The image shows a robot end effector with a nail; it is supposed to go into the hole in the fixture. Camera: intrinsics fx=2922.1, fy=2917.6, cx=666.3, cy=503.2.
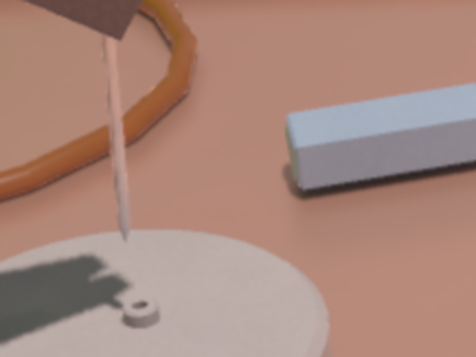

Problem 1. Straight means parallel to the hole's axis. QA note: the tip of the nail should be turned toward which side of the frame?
Right
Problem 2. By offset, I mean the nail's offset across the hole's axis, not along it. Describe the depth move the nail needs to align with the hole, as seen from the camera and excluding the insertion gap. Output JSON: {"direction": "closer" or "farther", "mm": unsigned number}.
{"direction": "closer", "mm": 1.7}
